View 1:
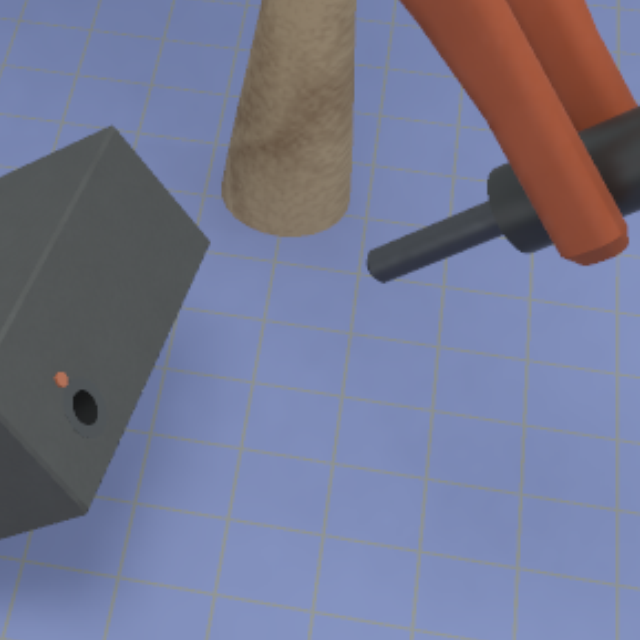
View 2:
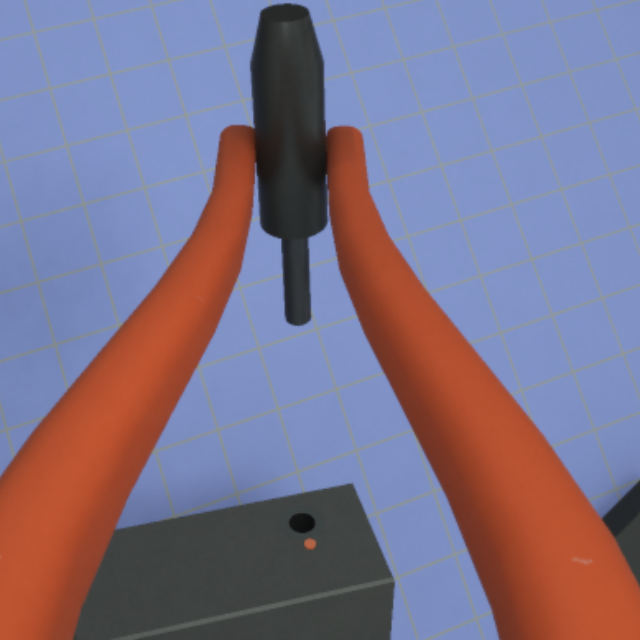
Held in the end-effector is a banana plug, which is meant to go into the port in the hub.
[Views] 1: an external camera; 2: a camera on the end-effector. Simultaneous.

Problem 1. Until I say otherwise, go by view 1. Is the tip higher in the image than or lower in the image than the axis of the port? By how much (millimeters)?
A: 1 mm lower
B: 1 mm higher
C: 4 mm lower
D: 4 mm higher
D
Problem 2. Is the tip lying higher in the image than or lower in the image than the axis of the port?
higher
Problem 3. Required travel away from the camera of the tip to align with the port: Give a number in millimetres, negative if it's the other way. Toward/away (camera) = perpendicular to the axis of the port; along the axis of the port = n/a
0
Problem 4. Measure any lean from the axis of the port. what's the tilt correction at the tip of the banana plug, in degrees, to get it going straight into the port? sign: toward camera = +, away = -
-2.0°
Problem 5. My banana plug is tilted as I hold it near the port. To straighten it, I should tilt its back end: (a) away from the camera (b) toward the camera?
b
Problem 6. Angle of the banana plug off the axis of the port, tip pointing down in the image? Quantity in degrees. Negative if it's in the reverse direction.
2.5
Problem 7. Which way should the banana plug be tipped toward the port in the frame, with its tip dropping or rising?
rising
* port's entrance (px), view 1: (85, 407)
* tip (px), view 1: (374, 268)
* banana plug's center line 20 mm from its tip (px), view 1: (530, 203)
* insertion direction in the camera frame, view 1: [-0.69, 0.30, 0.66]
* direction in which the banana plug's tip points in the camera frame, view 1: [-0.70, 0.34, 0.63]
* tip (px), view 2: (298, 320)
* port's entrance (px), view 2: (302, 522)
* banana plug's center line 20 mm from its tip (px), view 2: (293, 208)
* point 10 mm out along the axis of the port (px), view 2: (302, 480)
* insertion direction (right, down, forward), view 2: [-0.01, 0.89, 0.46]
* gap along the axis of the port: 47 mm
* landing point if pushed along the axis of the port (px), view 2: (295, 541)
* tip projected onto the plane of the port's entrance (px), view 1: (73, 375)
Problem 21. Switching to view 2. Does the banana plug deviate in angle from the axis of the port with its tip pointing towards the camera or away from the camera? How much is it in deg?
1.8 deg away
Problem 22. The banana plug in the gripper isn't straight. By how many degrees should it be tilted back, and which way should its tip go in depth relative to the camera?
1.8°, tip toward the camera
